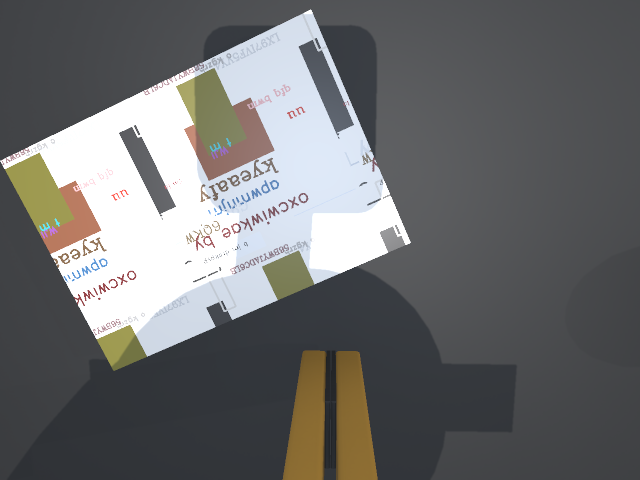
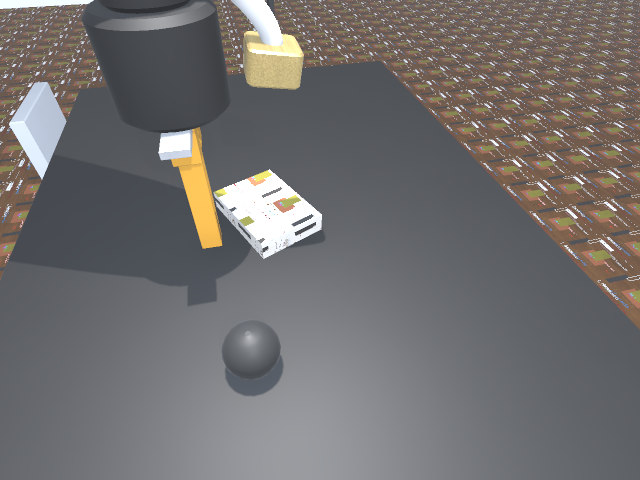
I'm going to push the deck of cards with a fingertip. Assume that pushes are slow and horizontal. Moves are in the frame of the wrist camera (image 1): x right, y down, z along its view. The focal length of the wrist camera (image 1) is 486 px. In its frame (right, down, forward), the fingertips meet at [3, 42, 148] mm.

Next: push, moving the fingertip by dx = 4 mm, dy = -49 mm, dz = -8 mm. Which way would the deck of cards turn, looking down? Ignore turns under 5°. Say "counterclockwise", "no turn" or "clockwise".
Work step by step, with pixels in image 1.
The push goes from [330, 377] to [344, 214].
In image 1, it goes mostly up.
The center of mass is at [214, 199].
The push's line passes right of the center of mass.
Pushing up, right of the center of mass, turns it counterclockwise.
Answer: counterclockwise
